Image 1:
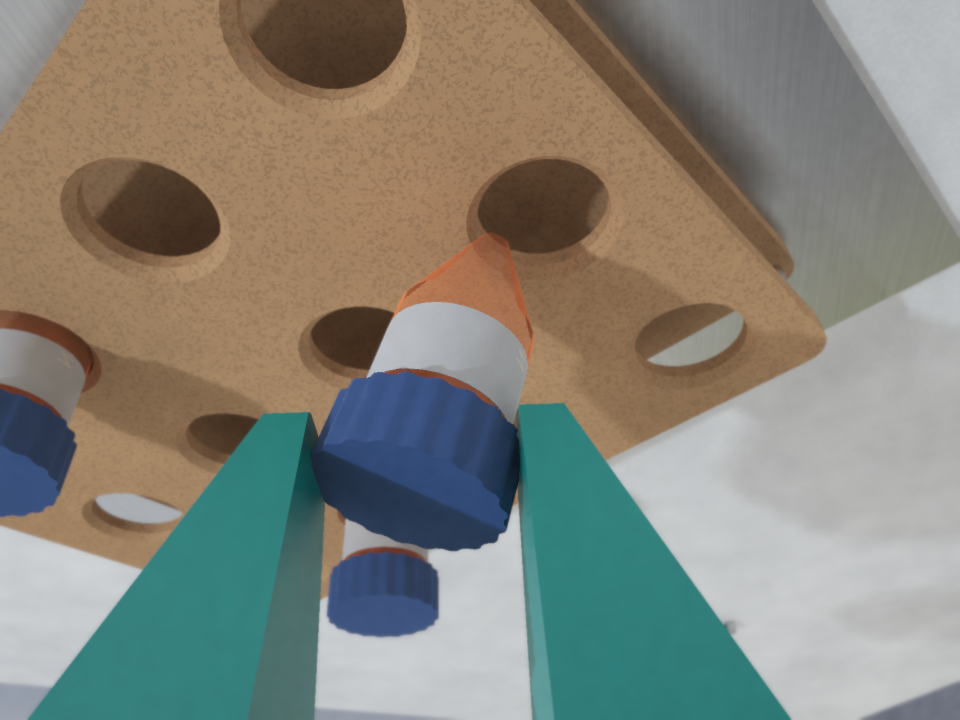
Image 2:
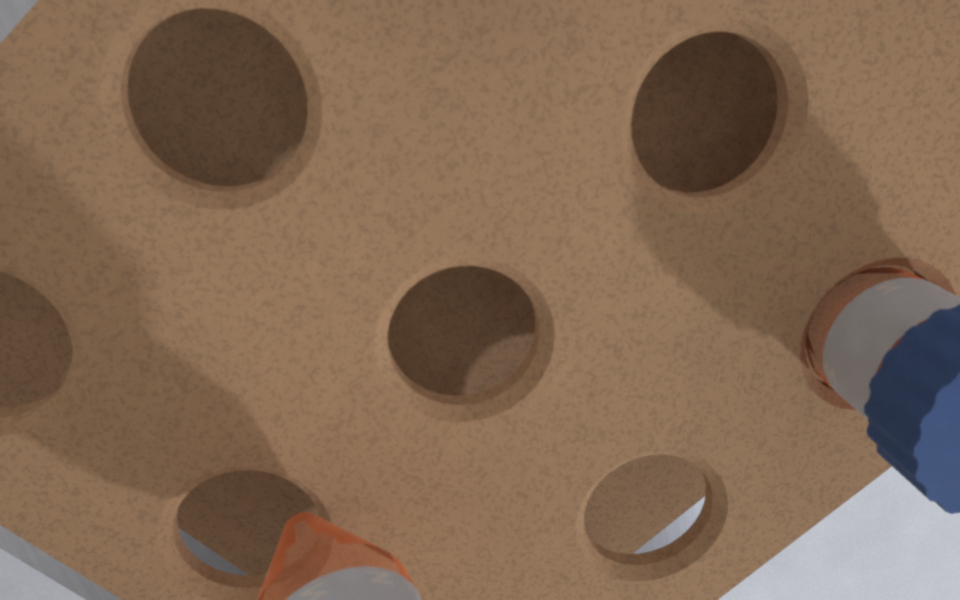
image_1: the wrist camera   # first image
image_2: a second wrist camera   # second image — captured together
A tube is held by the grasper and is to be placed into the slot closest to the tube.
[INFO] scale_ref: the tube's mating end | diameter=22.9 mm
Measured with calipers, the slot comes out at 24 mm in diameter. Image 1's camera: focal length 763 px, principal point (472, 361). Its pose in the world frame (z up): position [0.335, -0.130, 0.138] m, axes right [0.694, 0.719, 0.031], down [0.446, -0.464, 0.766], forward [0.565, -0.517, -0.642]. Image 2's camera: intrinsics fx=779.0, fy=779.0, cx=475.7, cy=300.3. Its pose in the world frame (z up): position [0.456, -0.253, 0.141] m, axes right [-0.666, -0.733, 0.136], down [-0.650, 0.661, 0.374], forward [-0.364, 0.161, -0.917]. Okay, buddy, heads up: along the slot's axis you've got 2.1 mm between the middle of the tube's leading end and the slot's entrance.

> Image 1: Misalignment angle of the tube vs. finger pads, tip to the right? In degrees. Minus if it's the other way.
+16
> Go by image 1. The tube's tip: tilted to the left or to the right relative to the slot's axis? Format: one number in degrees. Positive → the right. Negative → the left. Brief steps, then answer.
Tip at (493, 245)
50 mm back along its center line: (411, 484)
If it were straight, that would be at (511, 489)
The difference has a component of 99.3 px to the left
At about 7.21 px/mm, that's 99.3 / 7.21 = 13.8 mm
Its back end leans asin(13.8 / 50) = 16° that way, so its tip points to the right
Answer: +16
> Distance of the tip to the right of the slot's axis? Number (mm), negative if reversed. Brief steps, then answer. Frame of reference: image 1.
Tip at (493, 245), slot at (544, 222)
Gap along the axis ≈ 2.1 mm
Pushed straight in, it lands at (492, 237)
Its miss has a component of 53.3 px to the left
Scale that way ≈ 5.6 px/mm
Offset = 53.3 / 5.6 = 9.5 mm
Answer: -9.5
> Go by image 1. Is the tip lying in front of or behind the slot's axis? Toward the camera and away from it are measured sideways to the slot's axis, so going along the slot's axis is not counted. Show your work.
Image 1: tip at (493, 245), slot at (544, 222)
Image 2: tip at (301, 527), slot at (246, 538)
Let g be the gap along the axis, d the offset away from image 1's camera, and s the offset to the right in image 1
s ≈ -9.5 mm
In image 1 it looks 2.6 mm out along the axis: 0.65 g + 0.76 d + 0.04 s = 2.6
In image 2 it looks -2.8 mm out along the axis: 0.63 g - 0.72 d + 0.28 s = -2.8
Solving: g = 2.2 mm, d = 2.1 mm
Answer: Behind
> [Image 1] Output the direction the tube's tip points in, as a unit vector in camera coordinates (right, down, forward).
[0.24, -0.76, 0.61]
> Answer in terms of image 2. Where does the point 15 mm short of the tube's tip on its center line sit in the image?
(323, 587)
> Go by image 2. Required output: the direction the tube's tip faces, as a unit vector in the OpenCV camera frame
[-0.40, -0.33, 0.85]
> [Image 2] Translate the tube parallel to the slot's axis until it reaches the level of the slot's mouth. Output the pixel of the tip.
(302, 519)
